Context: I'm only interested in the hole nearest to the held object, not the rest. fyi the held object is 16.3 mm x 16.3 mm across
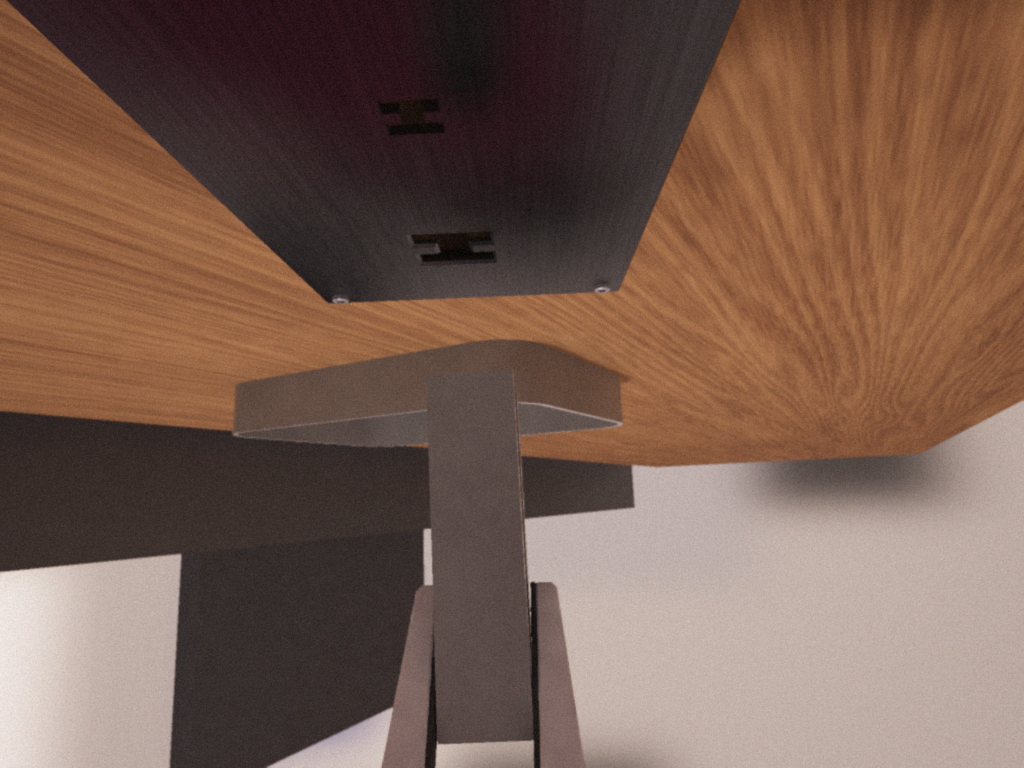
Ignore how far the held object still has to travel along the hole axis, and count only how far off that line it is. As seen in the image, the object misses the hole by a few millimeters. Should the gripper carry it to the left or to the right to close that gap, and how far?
To the left, 3.7 mm

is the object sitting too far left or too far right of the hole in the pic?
too far right

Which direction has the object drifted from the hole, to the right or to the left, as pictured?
It has drifted to the right.

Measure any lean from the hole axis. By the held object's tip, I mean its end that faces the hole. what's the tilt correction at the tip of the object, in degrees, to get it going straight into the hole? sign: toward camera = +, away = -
+2°

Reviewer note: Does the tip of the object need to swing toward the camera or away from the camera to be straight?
The tip needs to swing 2° toward the camera.

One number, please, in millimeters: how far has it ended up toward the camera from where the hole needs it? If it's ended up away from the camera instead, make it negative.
+12.6 mm

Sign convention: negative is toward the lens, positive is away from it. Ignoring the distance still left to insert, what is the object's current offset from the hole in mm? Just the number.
-12.6
